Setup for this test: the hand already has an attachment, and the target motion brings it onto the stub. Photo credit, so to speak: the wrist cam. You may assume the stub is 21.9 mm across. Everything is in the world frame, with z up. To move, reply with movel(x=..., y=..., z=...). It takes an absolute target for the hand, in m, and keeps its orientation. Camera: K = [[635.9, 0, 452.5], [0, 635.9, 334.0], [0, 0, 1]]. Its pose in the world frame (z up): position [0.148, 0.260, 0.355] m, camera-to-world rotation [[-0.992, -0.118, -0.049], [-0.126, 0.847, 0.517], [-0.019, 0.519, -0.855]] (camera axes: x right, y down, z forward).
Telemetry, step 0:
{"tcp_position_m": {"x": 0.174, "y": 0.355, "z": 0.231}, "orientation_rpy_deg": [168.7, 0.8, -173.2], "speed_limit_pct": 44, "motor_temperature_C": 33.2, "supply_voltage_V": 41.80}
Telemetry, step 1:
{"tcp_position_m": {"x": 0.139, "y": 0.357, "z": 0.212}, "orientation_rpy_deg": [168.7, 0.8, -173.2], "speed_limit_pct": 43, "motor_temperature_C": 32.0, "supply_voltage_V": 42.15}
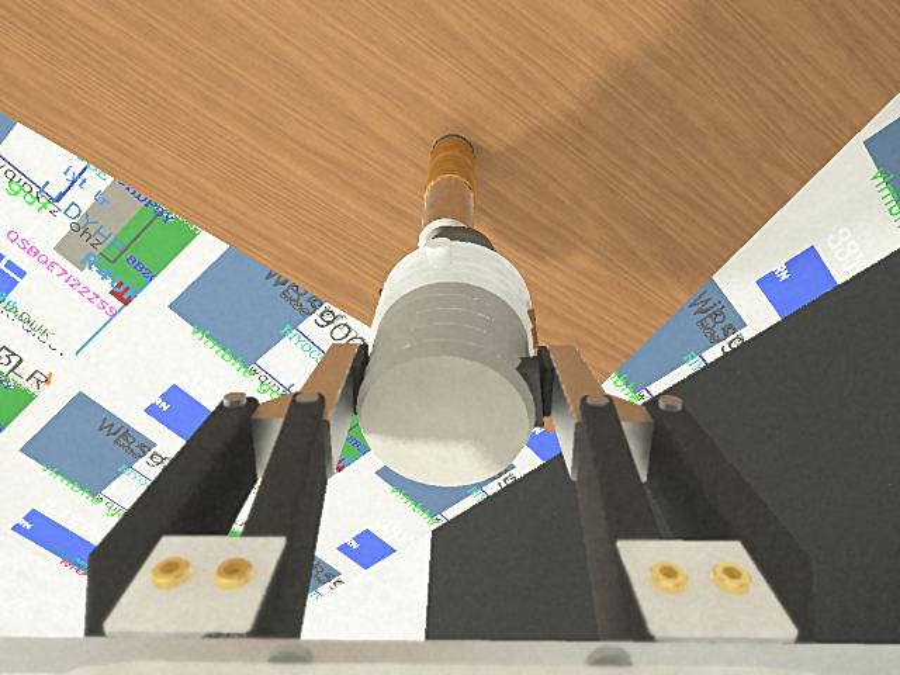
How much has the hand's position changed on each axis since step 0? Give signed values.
{"x": -0.035, "y": 0.002, "z": -0.019}
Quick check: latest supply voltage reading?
42.15 V
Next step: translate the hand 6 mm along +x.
movel(x=0.145, y=0.357, z=0.212)
